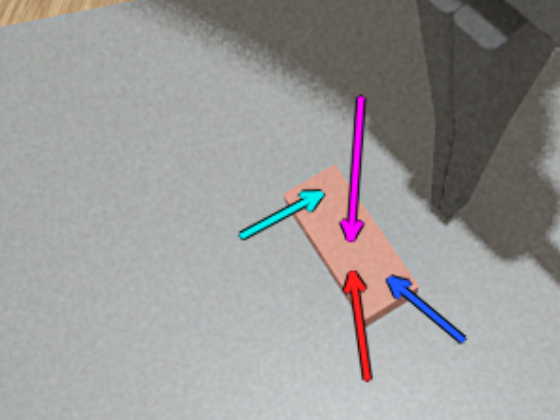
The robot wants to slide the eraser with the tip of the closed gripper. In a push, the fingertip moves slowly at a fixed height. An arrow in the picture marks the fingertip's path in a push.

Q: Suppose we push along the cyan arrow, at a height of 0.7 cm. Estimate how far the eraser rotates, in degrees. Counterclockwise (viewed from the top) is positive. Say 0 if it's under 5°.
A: -27
